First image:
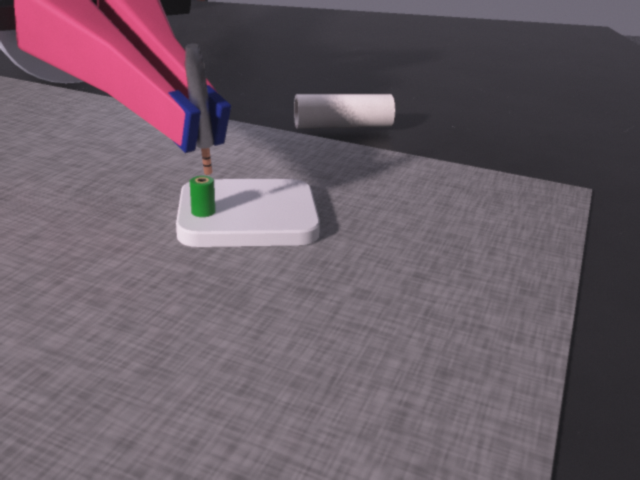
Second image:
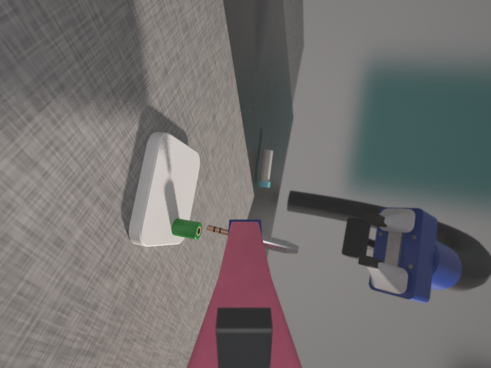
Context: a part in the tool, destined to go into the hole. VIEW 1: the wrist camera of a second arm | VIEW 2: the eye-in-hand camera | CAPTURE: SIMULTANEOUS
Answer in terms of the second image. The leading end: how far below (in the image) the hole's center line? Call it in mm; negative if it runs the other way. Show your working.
Leading end at (207, 227), hole at (198, 231)
Gap along the axis ≈ 3.9 mm
Pushed straight in, it lands at (201, 226)
Its miss has a component of 5.1 px toward the top of the picture
Scale that way ≈ 1.71 px/mm
Offset = 5.1 / 1.71 = 3.0 mm
=> -3.0

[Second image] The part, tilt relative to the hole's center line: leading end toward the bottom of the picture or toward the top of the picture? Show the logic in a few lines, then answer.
Leading end at (207, 227)
50 mm back along its center line: (289, 248)
If it were straight, that would be at (290, 242)
The difference has a component of 5.5 px toward the bottom of the picture
At about 1.79 px/mm, that's 5.5 / 1.79 = 3.1 mm
Its back end leans asin(3.1 / 50) = 4° that way, so its leading end points toward the top of the picture
=> up

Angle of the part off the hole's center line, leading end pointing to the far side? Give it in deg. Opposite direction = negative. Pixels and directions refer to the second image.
-9
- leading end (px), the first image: (208, 173)
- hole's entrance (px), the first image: (201, 180)
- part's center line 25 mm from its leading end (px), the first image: (201, 119)
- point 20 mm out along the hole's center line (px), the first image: (200, 134)
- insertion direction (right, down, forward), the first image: [-0.05, 0.88, 0.48]
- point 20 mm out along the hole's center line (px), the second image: (230, 237)
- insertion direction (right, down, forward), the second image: [-0.96, -0.13, 0.25]
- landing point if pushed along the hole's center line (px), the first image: (208, 182)
